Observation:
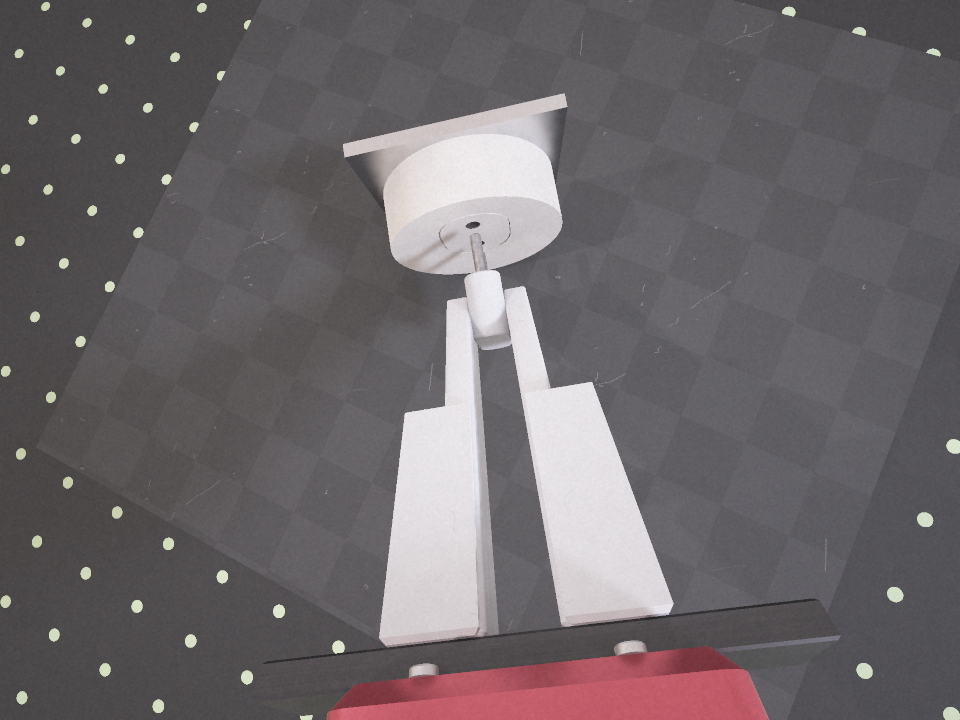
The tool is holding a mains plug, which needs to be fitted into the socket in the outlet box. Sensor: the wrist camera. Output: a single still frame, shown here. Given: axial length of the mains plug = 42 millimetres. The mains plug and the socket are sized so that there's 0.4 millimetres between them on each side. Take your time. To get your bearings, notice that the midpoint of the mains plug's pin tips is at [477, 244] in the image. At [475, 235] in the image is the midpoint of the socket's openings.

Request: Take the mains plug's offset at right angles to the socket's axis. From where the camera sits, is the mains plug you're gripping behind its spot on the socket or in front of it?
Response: In front

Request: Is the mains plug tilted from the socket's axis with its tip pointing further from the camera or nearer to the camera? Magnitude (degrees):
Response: 0.0 degrees

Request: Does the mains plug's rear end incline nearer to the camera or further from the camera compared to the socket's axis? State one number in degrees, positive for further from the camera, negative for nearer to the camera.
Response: 0.0

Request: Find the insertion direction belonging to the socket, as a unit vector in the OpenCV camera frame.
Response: [-0.16, -0.98, 0.12]

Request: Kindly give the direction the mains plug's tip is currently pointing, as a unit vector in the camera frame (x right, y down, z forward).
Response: [-0.16, -0.98, 0.12]

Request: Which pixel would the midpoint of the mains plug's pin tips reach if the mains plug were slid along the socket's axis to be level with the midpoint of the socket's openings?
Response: [475, 230]
